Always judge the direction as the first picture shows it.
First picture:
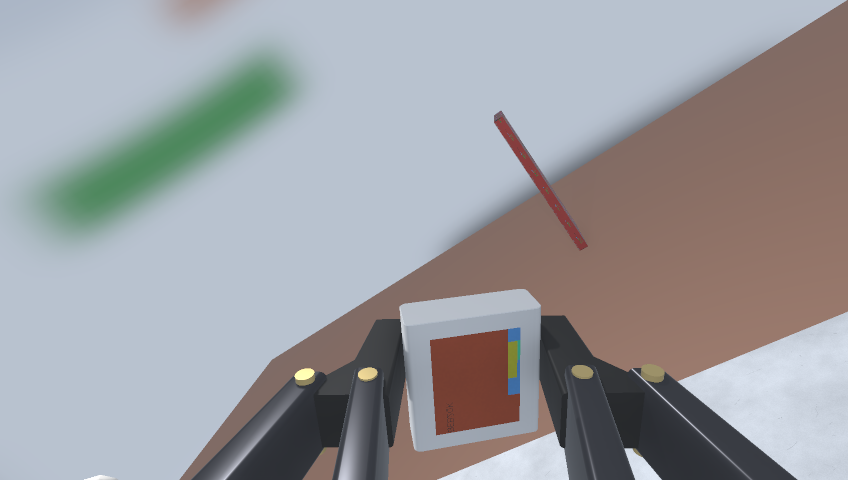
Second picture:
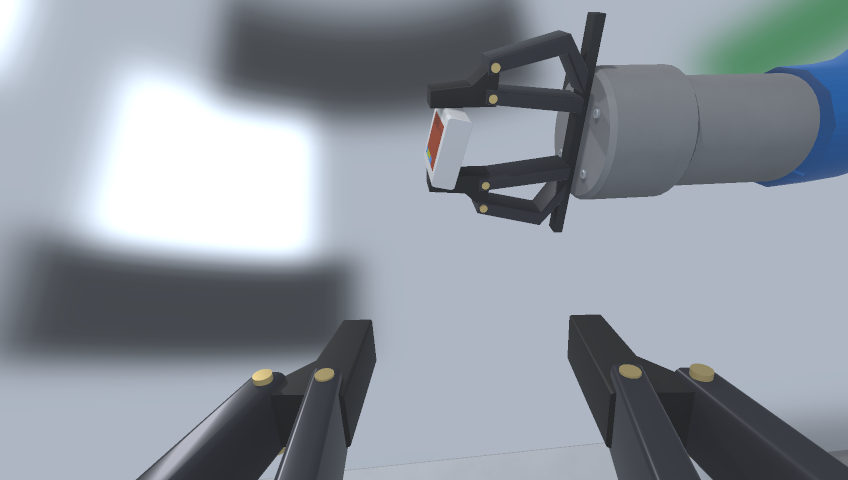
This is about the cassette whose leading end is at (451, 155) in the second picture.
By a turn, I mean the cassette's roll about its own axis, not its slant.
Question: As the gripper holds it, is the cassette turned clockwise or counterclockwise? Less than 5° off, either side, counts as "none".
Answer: Counterclockwise
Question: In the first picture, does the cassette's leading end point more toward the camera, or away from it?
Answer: Away
